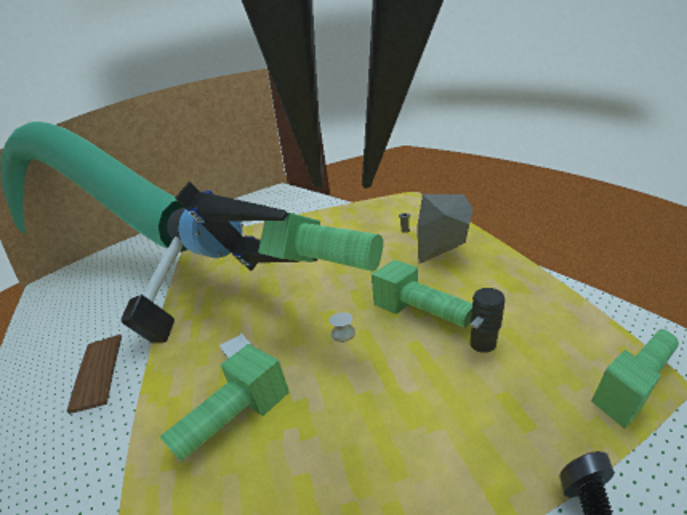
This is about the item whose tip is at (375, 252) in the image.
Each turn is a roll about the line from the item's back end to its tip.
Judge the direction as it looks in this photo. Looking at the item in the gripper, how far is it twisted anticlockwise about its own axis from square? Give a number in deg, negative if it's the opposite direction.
31

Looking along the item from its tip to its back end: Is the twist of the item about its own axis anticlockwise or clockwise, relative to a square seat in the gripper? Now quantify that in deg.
31 degrees anticlockwise

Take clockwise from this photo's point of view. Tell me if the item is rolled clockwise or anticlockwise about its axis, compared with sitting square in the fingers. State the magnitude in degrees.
31 degrees anticlockwise

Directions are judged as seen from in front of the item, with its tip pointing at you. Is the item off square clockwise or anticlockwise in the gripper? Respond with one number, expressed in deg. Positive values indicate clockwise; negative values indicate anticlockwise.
-31
